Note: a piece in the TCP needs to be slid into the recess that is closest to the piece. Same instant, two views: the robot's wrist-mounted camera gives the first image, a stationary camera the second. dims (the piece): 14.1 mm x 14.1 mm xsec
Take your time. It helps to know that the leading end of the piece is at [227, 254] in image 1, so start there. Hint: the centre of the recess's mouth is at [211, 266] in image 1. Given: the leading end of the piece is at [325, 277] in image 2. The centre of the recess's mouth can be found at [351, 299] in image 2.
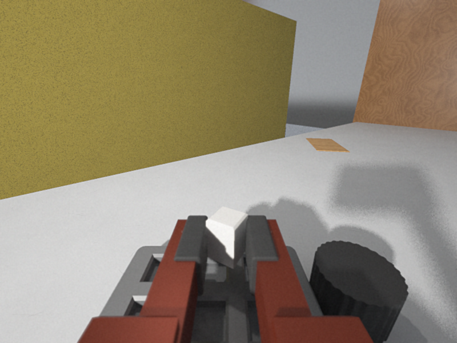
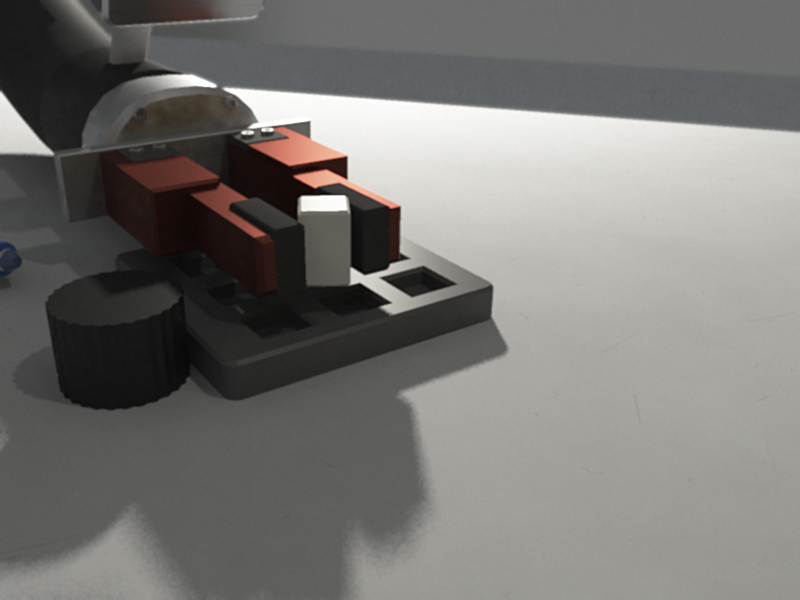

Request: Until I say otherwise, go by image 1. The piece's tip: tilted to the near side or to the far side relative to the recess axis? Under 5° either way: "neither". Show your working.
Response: Tip at [227, 254]
20 mm back along its center line: [227, 220]
If it were straight, that would be at [227, 220]
The difference has a component of 0.0 px to the near side
At about 1.29 px/mm, that's 0.0 / 1.29 = 0.0 mm
Its back end leans asin(0.0 / 20) = 0° that way
Answer: neither
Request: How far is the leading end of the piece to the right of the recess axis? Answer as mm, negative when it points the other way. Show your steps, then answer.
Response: Tip at [227, 254], recess at [211, 266]
Gap along the axis ≈ 9.0 mm
Pushed straight in, it lands at [227, 267]
Its miss has a component of 16.3 px right
Scale that way ≈ 1.93 px/mm
Offset = 16.3 / 1.93 = 8.4 mm
Answer: +8.4
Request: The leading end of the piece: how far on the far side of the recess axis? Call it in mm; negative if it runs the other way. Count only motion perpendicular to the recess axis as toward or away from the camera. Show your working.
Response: Image 1: tip at [227, 254], recess at [211, 266]
Image 2: tip at [325, 277], recess at [351, 299]
Let g be the gap along the axis, d the offset away from image 1's camera, and s the offset to the right in image 1
s ≈ 8.4 mm
In image 1 it looks 5.0 mm out along the axis: 0.68 g + 0.73 d - 0.04 s = 5.0
In image 2 it looks 6.4 mm out along the axis: 0.9 g - 0.35 d - 0.25 s = 6.4
Solving: g = 9.0 mm, d = -1.1 mm
Answer: -1.1
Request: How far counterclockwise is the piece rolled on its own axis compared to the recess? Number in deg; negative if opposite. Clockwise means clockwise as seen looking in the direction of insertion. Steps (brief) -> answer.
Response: Across its tip, its midline runs from [217, 249] to [238, 259]
Matched to the recess, that would run from [215, 254] to [239, 254]
So it's rolled about 30° clockwise
Answer: -30
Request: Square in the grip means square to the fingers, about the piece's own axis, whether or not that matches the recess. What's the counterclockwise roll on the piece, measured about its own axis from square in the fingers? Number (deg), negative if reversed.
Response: -30
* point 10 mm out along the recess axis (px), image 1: [210, 251]
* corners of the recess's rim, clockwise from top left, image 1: [198, 255], [226, 255], [226, 279], [194, 279]
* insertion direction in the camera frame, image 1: [0.00, 0.93, 0.37]
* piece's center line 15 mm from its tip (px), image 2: [324, 228]
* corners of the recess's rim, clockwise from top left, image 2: [315, 296], [358, 284], [387, 302], [342, 315]
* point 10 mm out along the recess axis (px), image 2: [351, 268]
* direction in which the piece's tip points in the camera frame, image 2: [-0.02, 0.91, 0.42]
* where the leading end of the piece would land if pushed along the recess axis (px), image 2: [325, 305]
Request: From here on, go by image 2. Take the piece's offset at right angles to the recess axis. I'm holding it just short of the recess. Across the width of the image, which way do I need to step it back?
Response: To the right.
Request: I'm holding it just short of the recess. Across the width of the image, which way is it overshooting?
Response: To the left.
